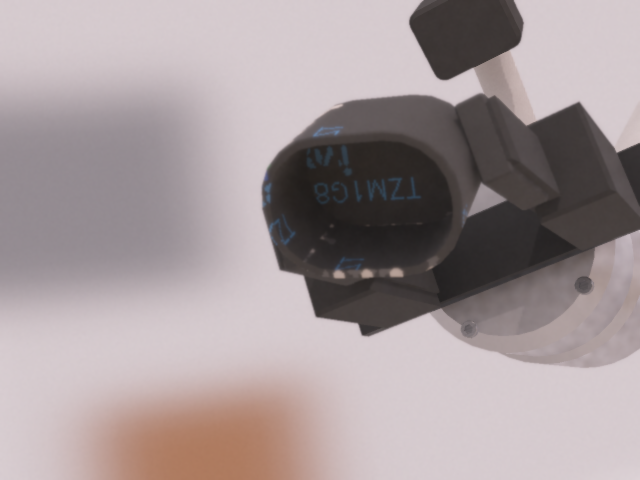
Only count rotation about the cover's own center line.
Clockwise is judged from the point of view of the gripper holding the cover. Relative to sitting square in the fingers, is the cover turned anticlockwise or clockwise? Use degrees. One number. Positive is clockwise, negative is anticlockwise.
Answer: -20.5
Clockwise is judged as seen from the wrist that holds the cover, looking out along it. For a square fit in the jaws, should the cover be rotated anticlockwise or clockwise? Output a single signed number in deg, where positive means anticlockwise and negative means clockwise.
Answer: -20.5
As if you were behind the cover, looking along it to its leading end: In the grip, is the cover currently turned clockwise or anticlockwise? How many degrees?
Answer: Anticlockwise, 20.5°
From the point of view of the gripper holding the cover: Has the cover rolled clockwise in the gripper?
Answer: No
